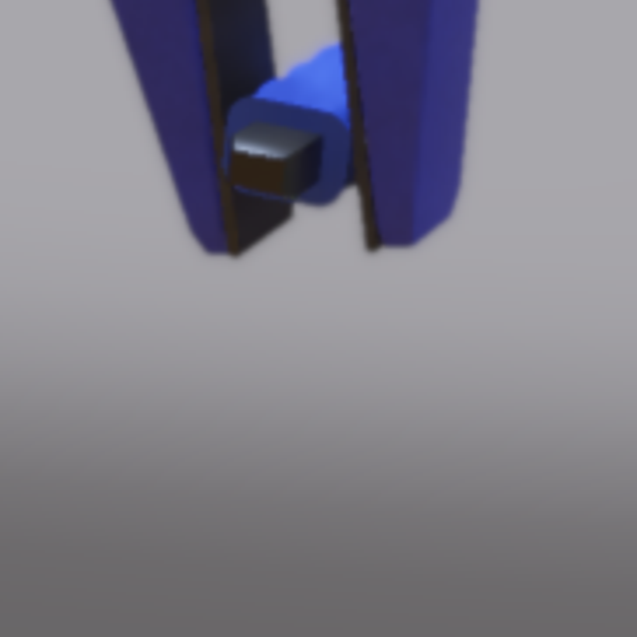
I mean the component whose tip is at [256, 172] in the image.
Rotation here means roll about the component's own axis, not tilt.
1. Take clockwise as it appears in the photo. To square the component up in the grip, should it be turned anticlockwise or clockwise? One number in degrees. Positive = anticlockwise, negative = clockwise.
14
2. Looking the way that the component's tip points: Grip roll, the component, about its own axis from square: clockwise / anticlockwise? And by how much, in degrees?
Anticlockwise, 14°
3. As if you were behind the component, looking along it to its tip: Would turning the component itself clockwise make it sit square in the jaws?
Yes
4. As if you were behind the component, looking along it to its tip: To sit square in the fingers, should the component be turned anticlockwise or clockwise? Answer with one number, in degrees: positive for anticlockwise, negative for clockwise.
-14
